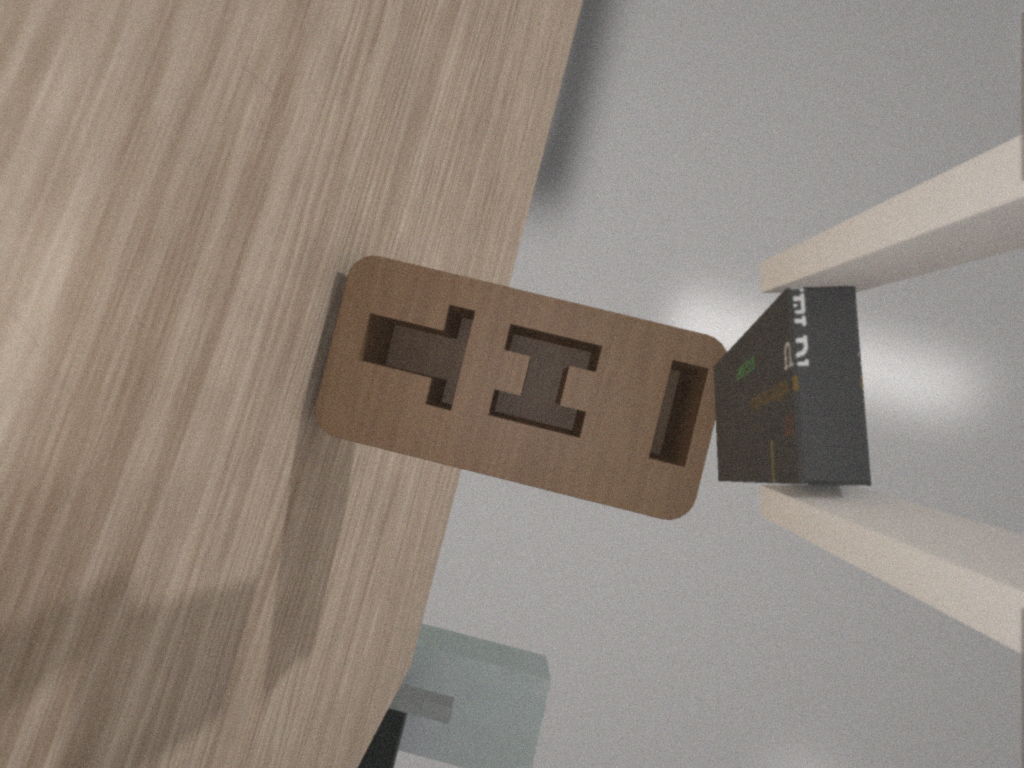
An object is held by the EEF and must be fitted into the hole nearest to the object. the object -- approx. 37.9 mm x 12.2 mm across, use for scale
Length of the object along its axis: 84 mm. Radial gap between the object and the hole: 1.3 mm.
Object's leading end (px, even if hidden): [734, 423]
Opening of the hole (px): [678, 413]
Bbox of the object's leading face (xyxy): [715, 368, 754, 479]
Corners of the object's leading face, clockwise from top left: [715, 368], [749, 368], [754, 479], [720, 478]
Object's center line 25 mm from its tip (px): [753, 415]
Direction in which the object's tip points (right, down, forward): [0.17, 0.16, 0.97]
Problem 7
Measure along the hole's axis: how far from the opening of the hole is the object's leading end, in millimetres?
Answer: Hard to tell when looking along the axis: about 27 to 51 mm. A look from the side would settle it.
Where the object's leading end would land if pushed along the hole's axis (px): [699, 417]
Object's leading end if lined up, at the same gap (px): [709, 418]
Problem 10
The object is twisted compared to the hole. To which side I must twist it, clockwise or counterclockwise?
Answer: Clockwise
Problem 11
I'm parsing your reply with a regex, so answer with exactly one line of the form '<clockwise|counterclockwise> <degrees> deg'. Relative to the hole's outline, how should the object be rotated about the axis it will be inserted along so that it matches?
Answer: clockwise 14 deg
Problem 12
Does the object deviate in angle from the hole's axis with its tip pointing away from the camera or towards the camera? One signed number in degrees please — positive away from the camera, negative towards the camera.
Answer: 9
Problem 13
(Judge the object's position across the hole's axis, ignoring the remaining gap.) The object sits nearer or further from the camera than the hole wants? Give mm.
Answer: Further, 8 mm.
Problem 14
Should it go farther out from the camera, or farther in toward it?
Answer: Farther in toward the camera, 8 mm.
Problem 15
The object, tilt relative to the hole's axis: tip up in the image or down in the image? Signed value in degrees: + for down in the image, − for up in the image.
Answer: 7
